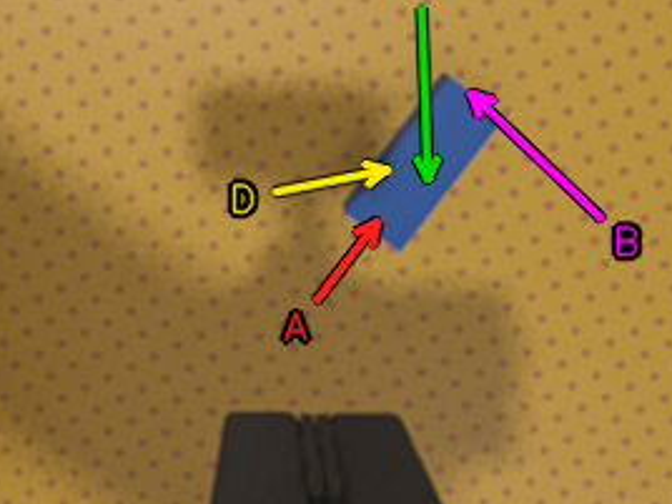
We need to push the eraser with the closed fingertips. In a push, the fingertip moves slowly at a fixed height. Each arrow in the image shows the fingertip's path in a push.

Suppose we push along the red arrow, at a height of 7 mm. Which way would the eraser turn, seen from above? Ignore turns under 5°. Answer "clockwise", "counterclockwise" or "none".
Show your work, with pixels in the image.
The push goes from (317, 299) to (377, 222).
In the image, it goes mostly up.
The center of mass is at (421, 161).
The push's line passes through the center of mass.
Pushing up, through the center of mass, slides it with almost no turn.
Answer: none
